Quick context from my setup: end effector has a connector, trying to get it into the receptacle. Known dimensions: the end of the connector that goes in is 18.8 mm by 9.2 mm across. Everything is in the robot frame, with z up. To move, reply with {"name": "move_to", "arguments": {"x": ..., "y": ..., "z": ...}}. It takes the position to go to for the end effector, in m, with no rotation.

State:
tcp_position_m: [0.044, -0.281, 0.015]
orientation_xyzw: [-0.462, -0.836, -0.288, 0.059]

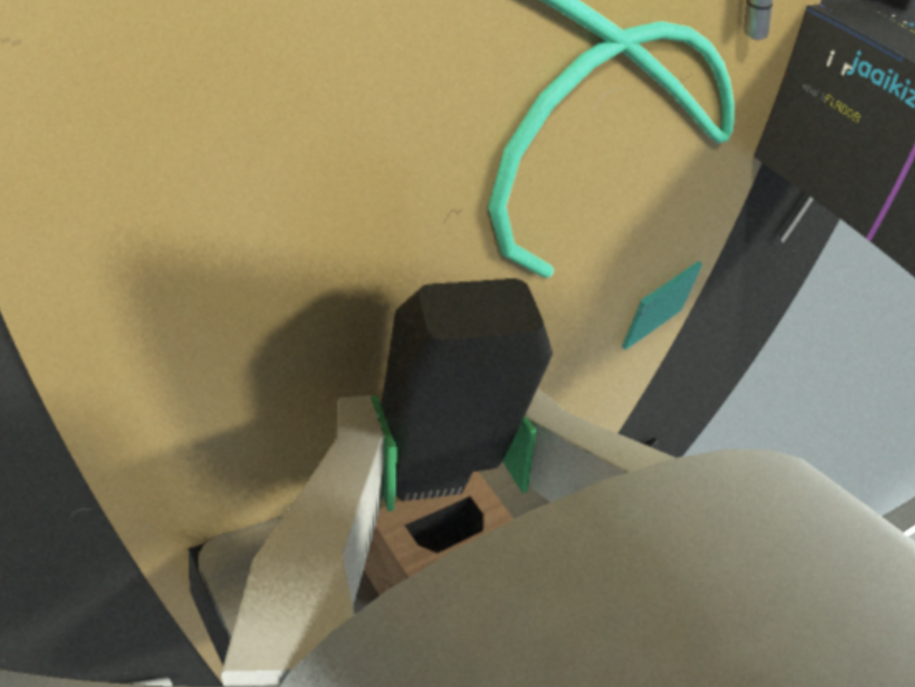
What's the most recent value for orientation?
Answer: [-0.462, -0.836, -0.288, 0.059]

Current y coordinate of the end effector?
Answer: -0.281 m

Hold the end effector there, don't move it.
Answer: {"name": "move_to", "arguments": {"x": 0.044, "y": -0.281, "z": 0.015}}
